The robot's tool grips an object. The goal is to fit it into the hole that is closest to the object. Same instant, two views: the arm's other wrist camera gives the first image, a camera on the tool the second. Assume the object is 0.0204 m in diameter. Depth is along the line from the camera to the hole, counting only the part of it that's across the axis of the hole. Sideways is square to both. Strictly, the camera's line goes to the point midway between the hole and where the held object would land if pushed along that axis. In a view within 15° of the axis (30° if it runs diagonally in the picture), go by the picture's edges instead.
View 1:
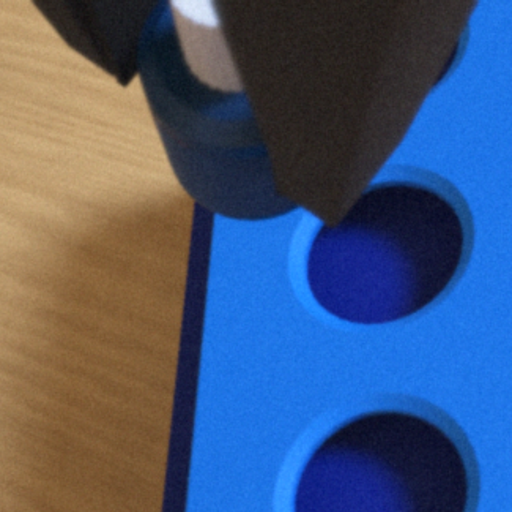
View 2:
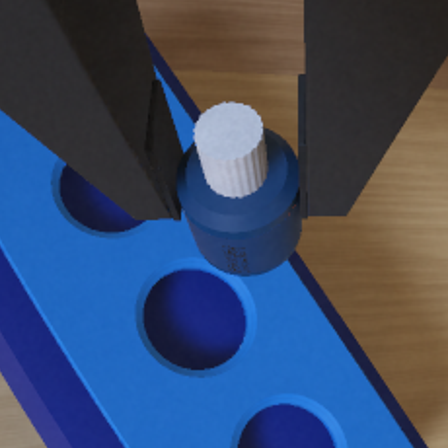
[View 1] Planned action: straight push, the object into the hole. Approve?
Not yet. Swing the object's top 10.2° to the left and 19.2° further from the camera, pivoting on its leading end. Move the object 0.0077 m to the right. Then guide it straight in.
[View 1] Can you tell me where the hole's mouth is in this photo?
(379, 245)
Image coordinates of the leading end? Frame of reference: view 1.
(254, 148)
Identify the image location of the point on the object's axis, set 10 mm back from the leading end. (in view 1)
(246, 109)
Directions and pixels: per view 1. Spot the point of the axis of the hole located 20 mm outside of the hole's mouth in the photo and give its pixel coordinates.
(336, 166)
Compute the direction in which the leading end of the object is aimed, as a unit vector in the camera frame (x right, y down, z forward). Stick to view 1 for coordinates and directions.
[-0.01, 0.23, 0.97]
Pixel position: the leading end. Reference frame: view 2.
(248, 230)
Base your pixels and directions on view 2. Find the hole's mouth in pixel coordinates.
(197, 315)
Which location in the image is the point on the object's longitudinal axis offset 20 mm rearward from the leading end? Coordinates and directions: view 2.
(238, 180)
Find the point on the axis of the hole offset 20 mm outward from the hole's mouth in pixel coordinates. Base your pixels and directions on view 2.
(219, 286)
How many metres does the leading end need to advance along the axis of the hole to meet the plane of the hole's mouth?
0.0321 m
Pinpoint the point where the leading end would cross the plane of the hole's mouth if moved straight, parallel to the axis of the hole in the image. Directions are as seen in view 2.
(208, 286)
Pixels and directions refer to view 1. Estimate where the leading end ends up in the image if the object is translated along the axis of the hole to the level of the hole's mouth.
(337, 278)
